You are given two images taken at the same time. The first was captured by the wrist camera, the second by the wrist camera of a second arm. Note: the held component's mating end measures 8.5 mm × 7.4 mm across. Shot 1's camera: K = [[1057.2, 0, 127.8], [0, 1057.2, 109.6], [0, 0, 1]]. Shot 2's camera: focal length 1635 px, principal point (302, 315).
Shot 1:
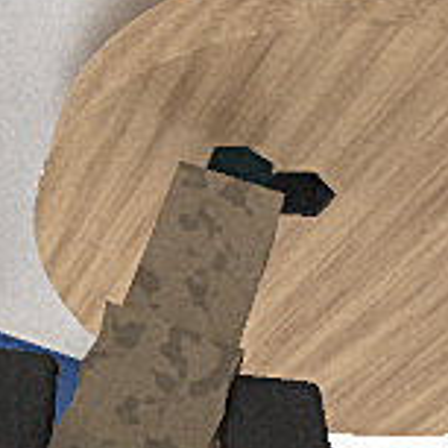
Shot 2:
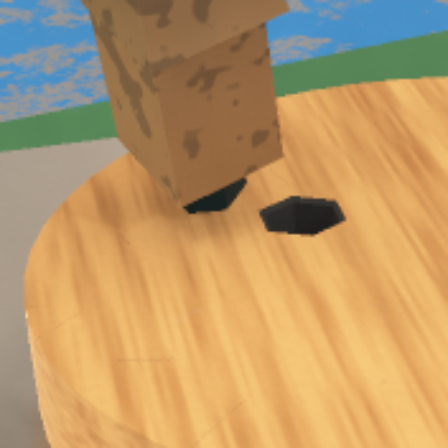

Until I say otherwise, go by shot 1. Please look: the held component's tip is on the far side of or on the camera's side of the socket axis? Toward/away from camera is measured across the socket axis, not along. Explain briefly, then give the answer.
Shot 1: leading end at (243, 162), socket at (296, 194)
Shot 2: leading end at (207, 189), socket at (302, 215)
Let g be the gap along the axis, d the offset away from shot 1's camera, and s the offset to the right in shot 1
s ≈ -6.9 mm
In shot 1 it looks -3.2 mm out along the axis: 0.76 g + 0.64 d + 0.02 s = -3.2
In shot 2 it looks 3.3 mm out along the axis: 0.89 g - 0.37 d + 0.25 s = 3.3
Solving: g = 2.4 mm, d = -7.7 mm
=> camera's side
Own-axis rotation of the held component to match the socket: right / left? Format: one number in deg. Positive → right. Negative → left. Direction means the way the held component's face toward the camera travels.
19
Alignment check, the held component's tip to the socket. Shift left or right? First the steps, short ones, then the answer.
Leading end at (243, 162), socket at (296, 194)
Gap along the axis ≈ 2.4 mm
Pushed straight in, it lands at (245, 148)
Its miss has a component of 55.8 px left
Scale that way ≈ 8.13 px/mm
Offset = 55.8 / 8.13 = 6.9 mm
=> right
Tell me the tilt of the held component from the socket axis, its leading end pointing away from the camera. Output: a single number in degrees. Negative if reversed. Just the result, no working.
-12
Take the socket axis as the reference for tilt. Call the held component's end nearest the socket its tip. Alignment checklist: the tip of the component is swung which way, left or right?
right
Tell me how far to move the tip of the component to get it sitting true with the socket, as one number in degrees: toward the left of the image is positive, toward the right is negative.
12°
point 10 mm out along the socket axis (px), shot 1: (292, 258)
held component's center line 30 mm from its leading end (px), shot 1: (158, 394)
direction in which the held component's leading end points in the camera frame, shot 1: [0.35, -0.80, 0.48]
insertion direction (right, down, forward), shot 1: [0.16, -0.71, 0.68]
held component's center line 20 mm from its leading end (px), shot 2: (180, 39)
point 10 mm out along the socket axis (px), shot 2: (297, 128)
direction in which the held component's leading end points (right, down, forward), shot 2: [0.09, 0.68, 0.73]
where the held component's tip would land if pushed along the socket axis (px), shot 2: (209, 209)
